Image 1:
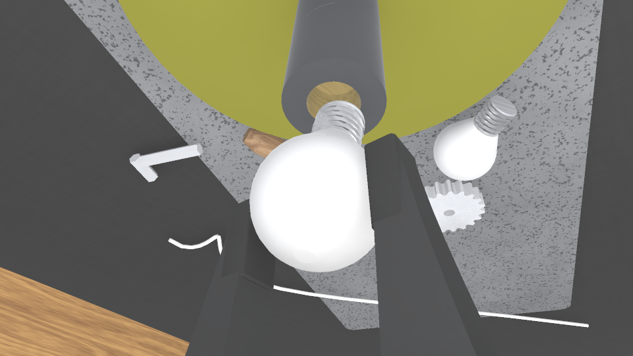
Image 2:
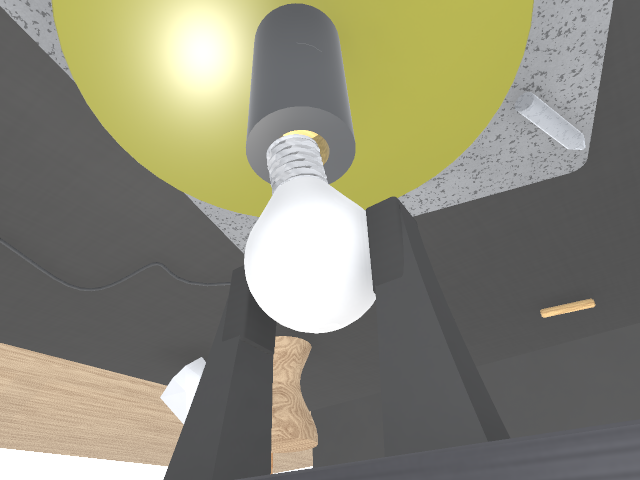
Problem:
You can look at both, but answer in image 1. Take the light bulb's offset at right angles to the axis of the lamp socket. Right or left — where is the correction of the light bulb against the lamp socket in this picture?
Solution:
Left
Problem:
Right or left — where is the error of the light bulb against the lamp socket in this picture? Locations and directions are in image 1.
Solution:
Right
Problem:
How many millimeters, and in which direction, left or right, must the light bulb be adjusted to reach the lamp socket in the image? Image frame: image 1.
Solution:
2 mm, left
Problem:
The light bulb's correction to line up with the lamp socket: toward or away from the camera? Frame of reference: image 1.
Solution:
Toward
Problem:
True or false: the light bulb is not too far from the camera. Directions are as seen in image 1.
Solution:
False
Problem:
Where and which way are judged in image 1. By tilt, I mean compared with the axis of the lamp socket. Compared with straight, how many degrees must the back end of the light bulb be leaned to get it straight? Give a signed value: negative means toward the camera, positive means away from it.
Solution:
+6°
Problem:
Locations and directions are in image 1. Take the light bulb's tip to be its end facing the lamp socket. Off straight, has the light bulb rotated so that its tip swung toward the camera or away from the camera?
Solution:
Away from the camera
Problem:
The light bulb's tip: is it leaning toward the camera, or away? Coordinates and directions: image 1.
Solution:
away
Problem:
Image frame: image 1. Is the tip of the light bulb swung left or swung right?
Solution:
It's swung right.
